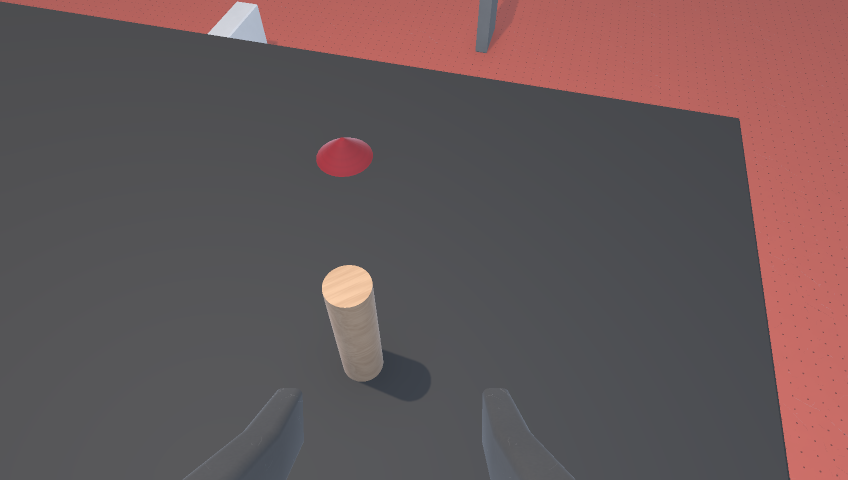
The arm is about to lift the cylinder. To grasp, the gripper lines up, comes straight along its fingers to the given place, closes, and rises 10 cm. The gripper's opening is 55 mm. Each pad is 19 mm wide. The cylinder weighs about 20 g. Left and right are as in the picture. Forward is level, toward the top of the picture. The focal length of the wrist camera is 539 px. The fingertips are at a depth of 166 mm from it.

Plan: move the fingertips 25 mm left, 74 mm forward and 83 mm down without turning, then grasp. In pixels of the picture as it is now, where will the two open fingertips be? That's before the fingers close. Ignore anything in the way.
[303, 331] and [410, 331]

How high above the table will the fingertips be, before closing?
39 mm

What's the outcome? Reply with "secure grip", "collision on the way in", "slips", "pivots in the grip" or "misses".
secure grip
